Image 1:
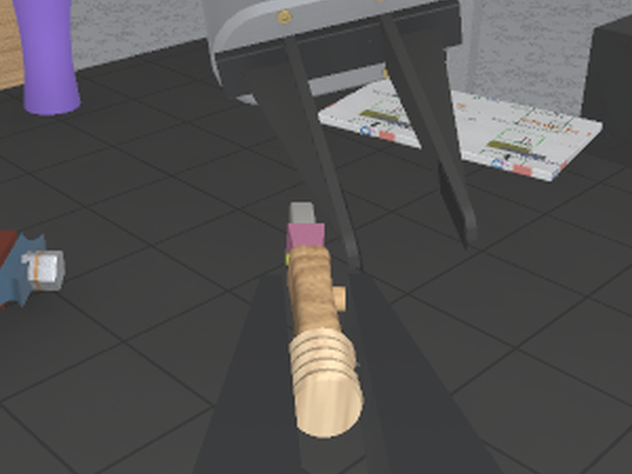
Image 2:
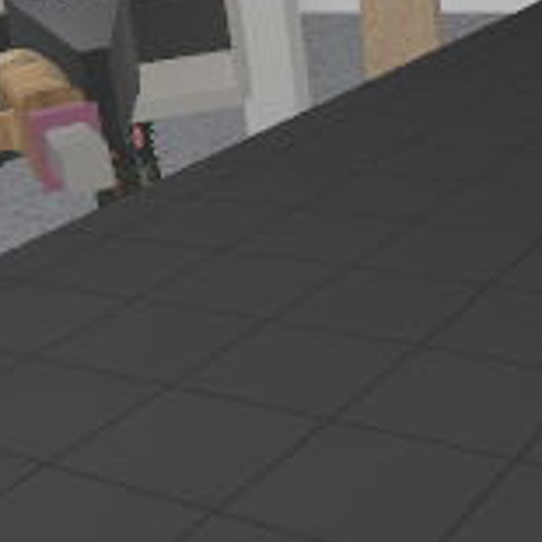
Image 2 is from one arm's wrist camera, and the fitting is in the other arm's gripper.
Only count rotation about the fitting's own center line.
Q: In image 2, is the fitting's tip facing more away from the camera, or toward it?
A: toward
